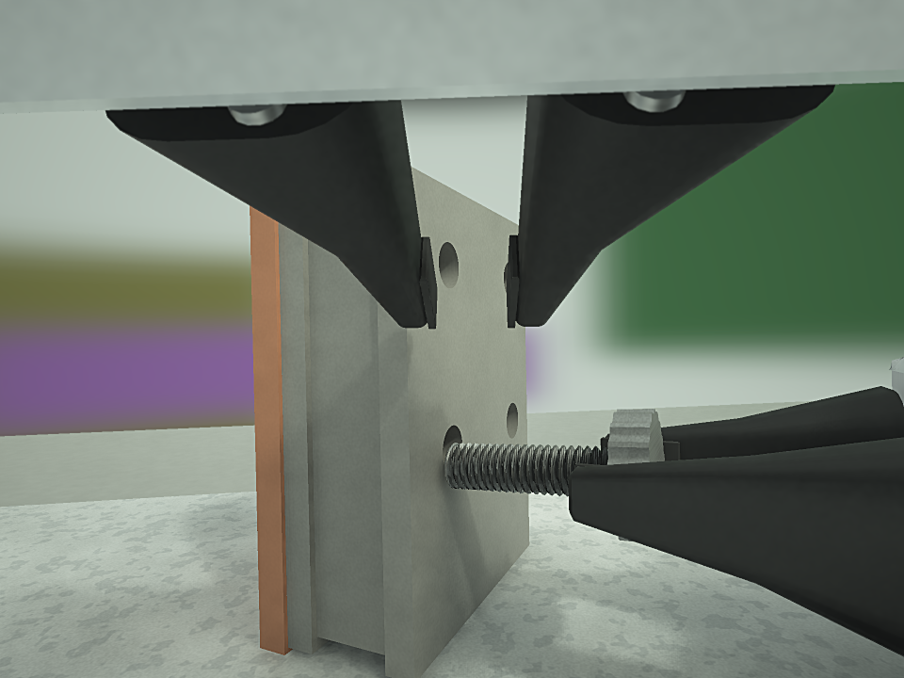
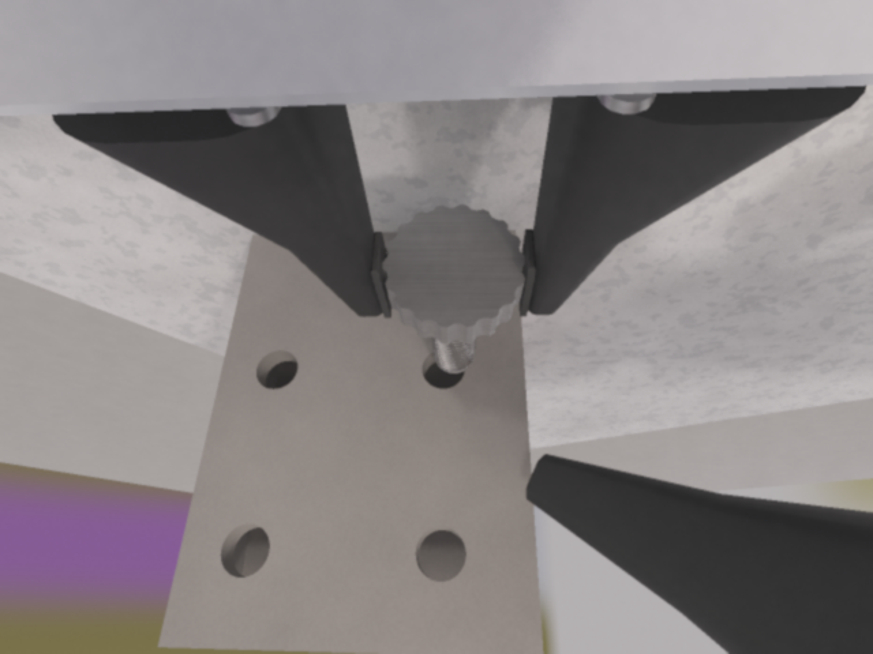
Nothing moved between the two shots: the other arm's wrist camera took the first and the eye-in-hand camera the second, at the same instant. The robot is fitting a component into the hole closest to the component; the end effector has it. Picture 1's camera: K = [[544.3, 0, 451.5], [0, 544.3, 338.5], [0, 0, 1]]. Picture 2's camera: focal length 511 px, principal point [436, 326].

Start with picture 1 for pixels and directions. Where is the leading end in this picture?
[453, 465]
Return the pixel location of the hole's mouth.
[452, 448]
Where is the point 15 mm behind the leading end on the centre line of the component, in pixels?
[507, 467]
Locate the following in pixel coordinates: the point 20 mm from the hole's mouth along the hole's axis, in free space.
[524, 454]
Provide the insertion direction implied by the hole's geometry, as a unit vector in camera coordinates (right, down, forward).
[-0.90, 0.01, 0.43]
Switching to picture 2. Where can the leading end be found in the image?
[454, 354]
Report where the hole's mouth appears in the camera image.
[443, 368]
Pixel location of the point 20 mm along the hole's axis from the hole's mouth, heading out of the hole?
[439, 338]
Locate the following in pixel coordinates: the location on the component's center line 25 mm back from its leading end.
[454, 317]
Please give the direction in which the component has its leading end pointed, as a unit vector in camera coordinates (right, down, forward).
[0.03, 0.42, 0.91]
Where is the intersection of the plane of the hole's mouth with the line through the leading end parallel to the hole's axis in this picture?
[454, 357]
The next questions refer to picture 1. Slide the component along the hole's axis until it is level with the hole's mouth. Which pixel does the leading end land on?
[448, 464]
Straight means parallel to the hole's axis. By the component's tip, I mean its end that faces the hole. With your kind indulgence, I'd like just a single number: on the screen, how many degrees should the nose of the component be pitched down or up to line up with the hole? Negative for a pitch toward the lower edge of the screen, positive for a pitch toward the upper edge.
+2°
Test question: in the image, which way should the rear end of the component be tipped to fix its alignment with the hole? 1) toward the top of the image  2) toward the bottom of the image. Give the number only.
2
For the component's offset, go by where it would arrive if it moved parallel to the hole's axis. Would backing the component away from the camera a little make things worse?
No
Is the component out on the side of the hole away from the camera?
No
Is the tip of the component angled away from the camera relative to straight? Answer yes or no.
yes
